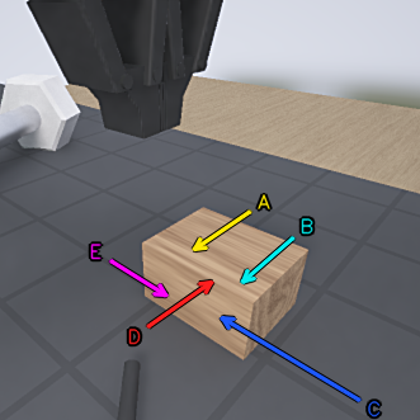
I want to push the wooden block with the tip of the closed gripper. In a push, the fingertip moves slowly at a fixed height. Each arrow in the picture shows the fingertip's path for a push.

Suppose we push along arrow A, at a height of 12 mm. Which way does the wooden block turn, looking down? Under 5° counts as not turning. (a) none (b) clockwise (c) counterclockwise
c
